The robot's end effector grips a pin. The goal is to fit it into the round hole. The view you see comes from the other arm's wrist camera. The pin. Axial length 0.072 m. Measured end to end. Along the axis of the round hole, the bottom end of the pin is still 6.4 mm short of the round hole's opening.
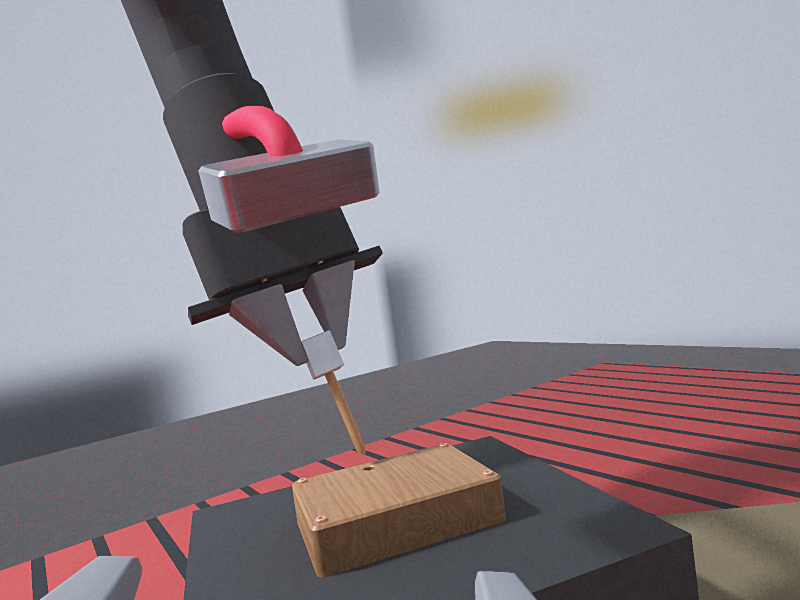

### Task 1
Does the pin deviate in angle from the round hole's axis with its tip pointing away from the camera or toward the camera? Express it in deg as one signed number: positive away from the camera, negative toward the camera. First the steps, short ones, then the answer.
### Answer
If it were straight, the pin would be seen about 72° from end-on
It's seen about 85° from end-on
Its upper end leans 85 - 72 = 13° away from the camera, so its tip points toward the camera
Final answer: -13
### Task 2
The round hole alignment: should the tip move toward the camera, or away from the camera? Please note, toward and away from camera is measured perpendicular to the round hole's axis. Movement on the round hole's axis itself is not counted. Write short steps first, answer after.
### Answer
Tip at [363, 454], round hole at [369, 468]
Gap along the axis ≈ 6.4 mm
Pushed straight in, it lands at [365, 465]
Its miss has a component of 3.2 px away from the camera
Scale that way ≈ 0.61 px/mm
Offset = 3.2 / 0.61 = 5.2 mm
Final answer: toward
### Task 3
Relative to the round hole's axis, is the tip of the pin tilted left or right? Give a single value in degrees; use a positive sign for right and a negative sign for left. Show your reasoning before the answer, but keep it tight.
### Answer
Tip at [363, 454]
50 mm back along its center line: [328, 372]
If it were straight, that would be at [350, 366]
The difference has a component of 23.4 px left
At about 1.78 px/mm, that's 23.4 / 1.78 = 13.1 mm
Its upper end leans asin(13.1 / 50) = 15° that way, so its tip points right
Final answer: +15
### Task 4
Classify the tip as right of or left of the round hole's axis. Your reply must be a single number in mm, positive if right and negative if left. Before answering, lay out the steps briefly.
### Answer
Tip at [363, 454], round hole at [369, 468]
Gap along the axis ≈ 6.4 mm
Pushed straight in, it lands at [365, 465]
Its miss has a component of 3.6 px left
Scale that way ≈ 1.81 px/mm
Offset = 3.6 / 1.81 = 2.0 mm
Final answer: -2.0
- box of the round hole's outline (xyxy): [363, 465, 374, 470]
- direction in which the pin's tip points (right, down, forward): [0.41, 0.90, -0.13]
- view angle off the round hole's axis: 71°
